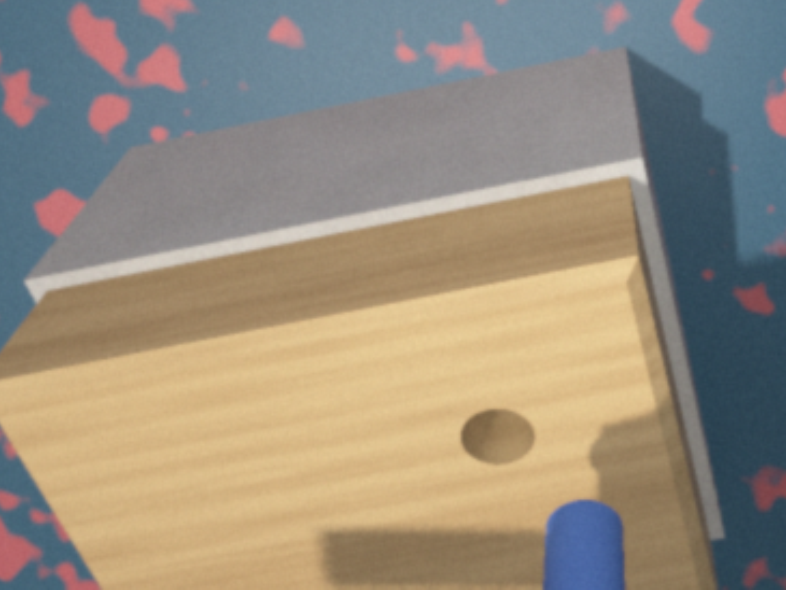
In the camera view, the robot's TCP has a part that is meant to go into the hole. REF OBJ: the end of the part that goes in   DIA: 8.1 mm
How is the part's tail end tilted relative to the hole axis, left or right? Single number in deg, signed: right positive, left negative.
-1
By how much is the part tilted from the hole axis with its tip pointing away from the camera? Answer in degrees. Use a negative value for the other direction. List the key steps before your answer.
If it were straight, the part would be seen about 49° from end-on
It's seen about 49° from end-on
Its tail end leans 49 - 49 = 0°
Final answer: 0
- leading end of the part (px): [584, 519]
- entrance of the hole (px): [497, 437]
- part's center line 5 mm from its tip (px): [584, 561]
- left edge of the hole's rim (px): [460, 437]
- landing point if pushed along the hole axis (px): [582, 436]
